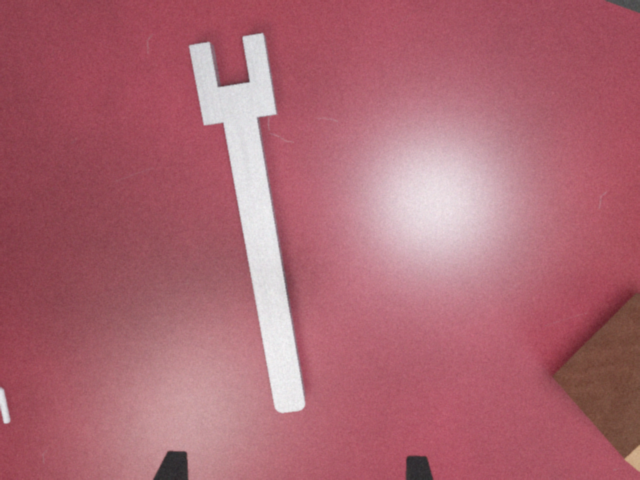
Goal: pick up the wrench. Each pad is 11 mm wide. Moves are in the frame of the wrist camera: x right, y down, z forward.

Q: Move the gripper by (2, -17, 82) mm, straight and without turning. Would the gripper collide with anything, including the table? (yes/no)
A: no

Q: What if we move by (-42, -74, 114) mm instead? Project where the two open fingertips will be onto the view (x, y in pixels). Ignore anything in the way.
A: (160, 222) and (283, 223)

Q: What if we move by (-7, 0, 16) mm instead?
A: (179, 443) and (374, 446)

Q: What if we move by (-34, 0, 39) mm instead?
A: (121, 419) and (292, 422)

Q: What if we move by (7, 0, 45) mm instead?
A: (238, 413) and (405, 417)

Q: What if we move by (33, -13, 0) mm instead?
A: (303, 420) and (519, 425)
